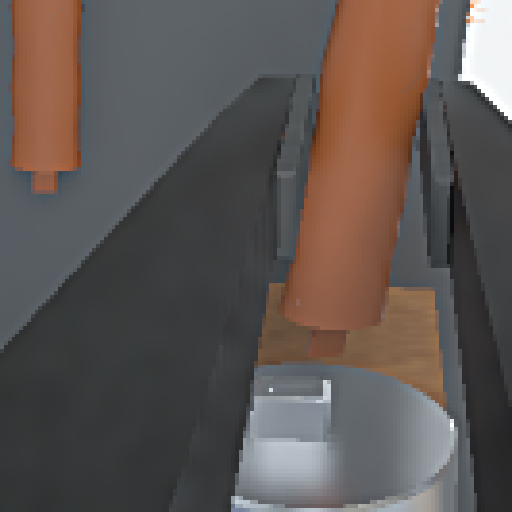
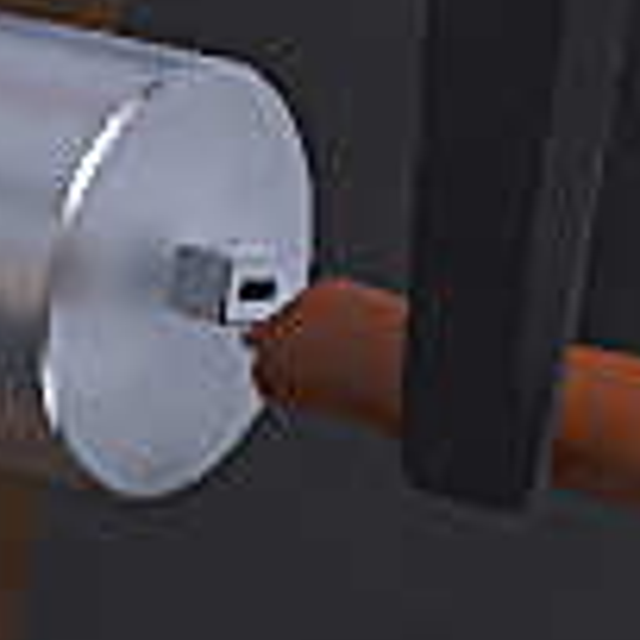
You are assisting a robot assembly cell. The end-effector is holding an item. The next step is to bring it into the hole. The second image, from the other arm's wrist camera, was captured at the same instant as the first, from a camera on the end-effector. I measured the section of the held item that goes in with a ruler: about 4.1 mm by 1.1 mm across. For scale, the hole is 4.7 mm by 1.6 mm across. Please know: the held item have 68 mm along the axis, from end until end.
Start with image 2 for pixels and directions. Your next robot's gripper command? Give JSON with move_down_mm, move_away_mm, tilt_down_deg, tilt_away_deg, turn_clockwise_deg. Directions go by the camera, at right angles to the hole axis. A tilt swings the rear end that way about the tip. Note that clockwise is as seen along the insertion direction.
{"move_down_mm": -2.5, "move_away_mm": 3.0, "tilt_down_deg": -1, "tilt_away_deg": 8, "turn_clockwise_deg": 25}
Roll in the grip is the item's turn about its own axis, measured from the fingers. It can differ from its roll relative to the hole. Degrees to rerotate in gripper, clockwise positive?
+25°
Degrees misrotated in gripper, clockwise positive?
-25°
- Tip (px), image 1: (324, 354)
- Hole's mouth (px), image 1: (292, 386)
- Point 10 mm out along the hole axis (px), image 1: (294, 299)
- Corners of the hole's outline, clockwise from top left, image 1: (271, 382), (313, 384), (313, 391), (270, 389)
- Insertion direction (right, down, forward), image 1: [-0.03, 0.99, 0.15]
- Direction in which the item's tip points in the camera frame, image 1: [-0.17, 0.97, 0.16]
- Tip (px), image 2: (261, 328)
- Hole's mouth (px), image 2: (257, 290)
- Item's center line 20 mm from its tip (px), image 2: (475, 387)
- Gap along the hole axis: 3 mm
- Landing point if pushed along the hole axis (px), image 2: (226, 319)
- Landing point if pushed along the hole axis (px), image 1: (323, 379)
